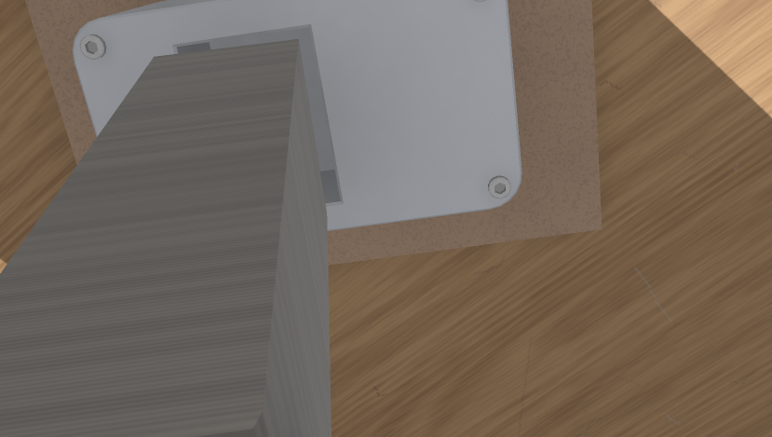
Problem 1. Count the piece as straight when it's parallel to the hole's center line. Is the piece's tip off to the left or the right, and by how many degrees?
The left, 5°

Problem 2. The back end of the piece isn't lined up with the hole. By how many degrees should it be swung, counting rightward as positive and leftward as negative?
-5°

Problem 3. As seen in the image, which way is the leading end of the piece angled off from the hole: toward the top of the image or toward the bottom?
top

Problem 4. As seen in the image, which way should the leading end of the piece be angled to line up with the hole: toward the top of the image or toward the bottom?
bottom

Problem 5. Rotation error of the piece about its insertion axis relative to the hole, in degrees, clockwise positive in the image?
+2

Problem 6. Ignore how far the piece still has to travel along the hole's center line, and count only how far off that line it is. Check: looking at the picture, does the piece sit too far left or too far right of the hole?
Too far left

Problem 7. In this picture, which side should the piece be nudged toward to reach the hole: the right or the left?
It should be nudged toward the right.

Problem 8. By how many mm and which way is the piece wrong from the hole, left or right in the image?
1 mm left
